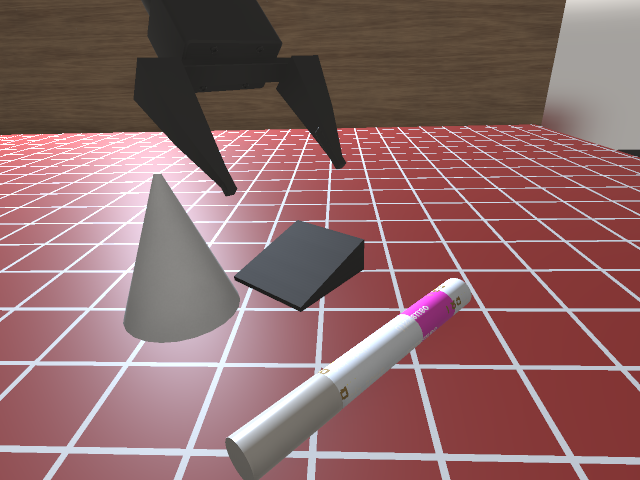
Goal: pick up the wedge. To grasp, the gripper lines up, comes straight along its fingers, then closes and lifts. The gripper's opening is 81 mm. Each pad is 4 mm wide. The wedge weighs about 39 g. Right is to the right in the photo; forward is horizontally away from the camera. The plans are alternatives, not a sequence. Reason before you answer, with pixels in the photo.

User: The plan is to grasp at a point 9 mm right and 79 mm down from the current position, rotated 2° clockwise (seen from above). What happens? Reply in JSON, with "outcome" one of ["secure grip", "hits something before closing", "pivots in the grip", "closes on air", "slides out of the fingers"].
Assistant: Open fingertips: (262, 303) and (351, 266)
Their height above the table: -23 mm
Way in: a finger hits the table at (237, 259).
Answer: {"outcome": "hits something before closing"}

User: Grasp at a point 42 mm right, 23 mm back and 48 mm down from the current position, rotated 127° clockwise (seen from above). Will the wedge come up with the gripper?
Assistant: Open fingertips: (350, 234) and (369, 292)
Their height above the table: 8 mm
Way in: clear.
The fingers overlap it by 7 mm from their tips.
They meet a corner or a slope.
That's too steep for friction to hold.
Answer: No.

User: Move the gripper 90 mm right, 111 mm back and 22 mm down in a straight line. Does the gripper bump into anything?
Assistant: Path of the gripper's tip: (292, 178) to (497, 297)
Height above the table: 56 mm to 34 mm
Nothing is in the way.
Answer: No.

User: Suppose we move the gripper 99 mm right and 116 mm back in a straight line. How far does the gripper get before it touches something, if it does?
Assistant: Path of the gripper's tip: (292, 178) to (536, 255)
Height above the table: 56 mm to 56 mm
Nothing is in the way.
Answer: All the way
